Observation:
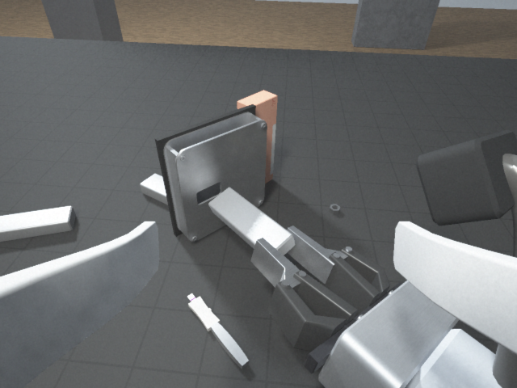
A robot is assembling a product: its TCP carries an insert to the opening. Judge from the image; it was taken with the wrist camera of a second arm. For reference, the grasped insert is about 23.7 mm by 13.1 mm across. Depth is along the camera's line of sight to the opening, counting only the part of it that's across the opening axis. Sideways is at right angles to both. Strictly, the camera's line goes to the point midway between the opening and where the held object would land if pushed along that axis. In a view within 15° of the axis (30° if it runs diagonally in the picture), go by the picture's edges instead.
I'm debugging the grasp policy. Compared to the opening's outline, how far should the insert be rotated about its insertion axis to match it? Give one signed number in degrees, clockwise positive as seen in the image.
17°

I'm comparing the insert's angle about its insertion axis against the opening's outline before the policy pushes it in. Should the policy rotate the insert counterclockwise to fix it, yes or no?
No.

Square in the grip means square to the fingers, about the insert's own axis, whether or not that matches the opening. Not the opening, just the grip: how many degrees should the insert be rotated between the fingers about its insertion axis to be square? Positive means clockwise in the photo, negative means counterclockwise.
31°

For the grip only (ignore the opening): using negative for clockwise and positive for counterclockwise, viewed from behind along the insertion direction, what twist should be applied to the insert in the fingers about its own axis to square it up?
-31°

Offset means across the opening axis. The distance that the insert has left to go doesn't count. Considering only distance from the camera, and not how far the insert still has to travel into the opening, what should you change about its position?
Move it closer to the camera

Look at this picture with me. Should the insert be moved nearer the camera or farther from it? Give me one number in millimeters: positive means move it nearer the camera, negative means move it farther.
+6 mm

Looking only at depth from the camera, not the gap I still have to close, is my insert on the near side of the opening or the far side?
It's on the far side.

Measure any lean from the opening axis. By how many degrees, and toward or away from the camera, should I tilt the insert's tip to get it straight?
5 degrees, toward the camera.

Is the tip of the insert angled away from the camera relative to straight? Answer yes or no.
yes
